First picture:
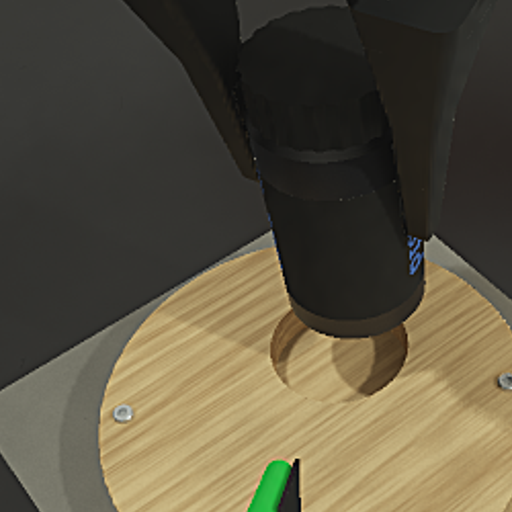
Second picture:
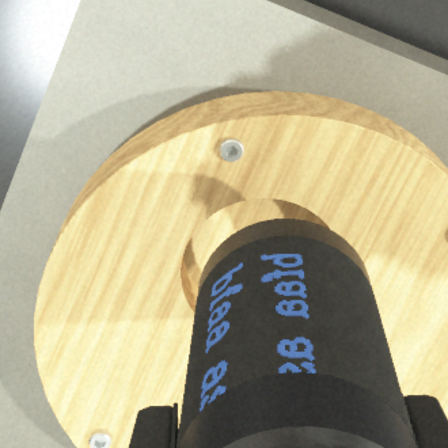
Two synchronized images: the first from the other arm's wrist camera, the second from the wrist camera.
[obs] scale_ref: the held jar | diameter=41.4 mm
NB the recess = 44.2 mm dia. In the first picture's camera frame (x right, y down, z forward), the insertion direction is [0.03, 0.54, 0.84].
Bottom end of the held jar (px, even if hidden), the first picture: (357, 290)
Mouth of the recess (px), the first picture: (339, 345)
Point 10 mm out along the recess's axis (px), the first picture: (336, 325)
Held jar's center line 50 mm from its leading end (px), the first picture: (337, 155)
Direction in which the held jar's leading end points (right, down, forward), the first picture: [0.07, 0.57, 0.82]
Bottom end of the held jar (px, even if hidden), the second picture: (284, 292)
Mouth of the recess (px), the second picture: (262, 272)
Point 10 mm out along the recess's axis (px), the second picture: (264, 294)
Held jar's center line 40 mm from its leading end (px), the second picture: (292, 418)
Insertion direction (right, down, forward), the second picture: [-0.06, -0.26, 0.96]
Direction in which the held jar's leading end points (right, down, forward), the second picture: [0.00, -0.24, 0.97]
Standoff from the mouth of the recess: 20.5 mm
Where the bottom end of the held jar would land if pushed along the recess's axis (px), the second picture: (277, 246)
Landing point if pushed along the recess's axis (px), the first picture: (361, 332)

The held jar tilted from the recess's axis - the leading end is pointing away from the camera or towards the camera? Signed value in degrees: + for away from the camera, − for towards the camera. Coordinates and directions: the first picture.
-3

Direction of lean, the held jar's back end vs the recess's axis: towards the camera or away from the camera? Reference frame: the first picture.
Away

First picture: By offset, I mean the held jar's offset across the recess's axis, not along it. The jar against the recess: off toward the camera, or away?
away

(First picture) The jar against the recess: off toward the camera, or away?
away

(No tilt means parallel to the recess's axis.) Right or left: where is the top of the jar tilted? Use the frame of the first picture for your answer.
left

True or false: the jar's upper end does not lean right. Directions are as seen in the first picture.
true

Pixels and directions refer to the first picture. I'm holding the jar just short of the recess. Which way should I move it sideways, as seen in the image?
Left.

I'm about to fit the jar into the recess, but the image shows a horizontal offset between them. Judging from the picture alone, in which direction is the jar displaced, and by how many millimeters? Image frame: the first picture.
Right, 7.5 mm.

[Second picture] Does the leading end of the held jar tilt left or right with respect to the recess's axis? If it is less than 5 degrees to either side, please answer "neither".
neither

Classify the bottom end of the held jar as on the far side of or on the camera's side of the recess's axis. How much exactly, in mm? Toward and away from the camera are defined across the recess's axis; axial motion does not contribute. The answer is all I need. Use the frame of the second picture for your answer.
Camera's side, 7.1 mm

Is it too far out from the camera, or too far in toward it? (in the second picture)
Too far in toward the camera, 7.1 mm.
